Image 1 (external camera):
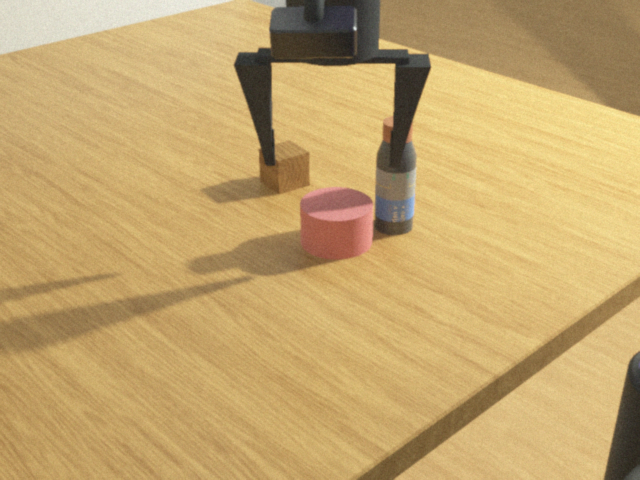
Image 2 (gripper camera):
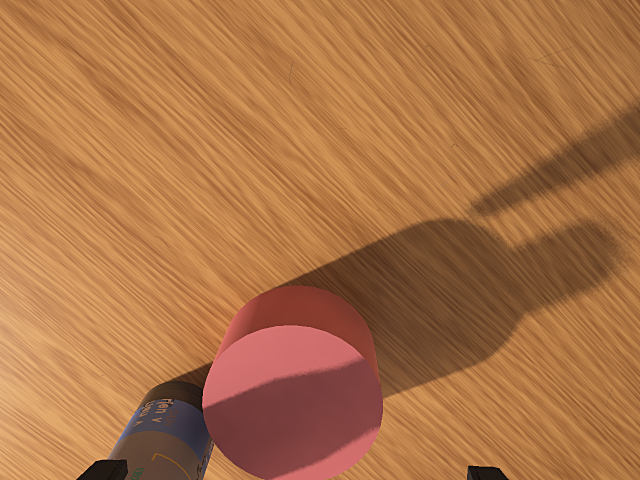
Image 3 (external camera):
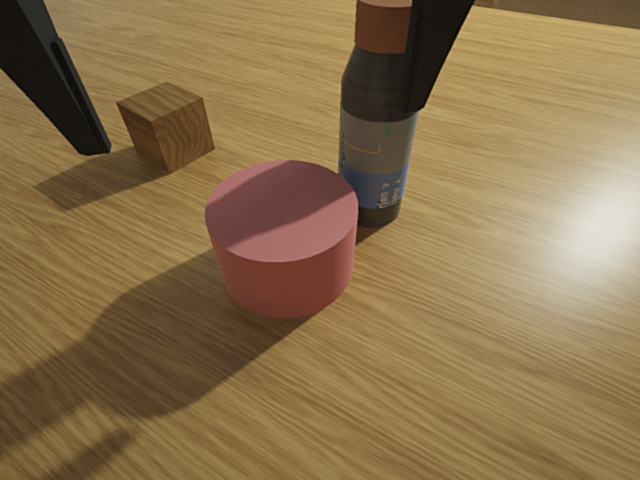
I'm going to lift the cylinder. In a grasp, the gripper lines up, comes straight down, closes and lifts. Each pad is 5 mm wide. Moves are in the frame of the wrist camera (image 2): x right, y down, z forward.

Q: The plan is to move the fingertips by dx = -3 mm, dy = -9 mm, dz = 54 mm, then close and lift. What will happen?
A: It's held firmly, and lifts cleanly.

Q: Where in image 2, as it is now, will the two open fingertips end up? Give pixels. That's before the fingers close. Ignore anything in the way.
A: [165, 389] and [423, 392]

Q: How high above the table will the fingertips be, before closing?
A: 28 mm
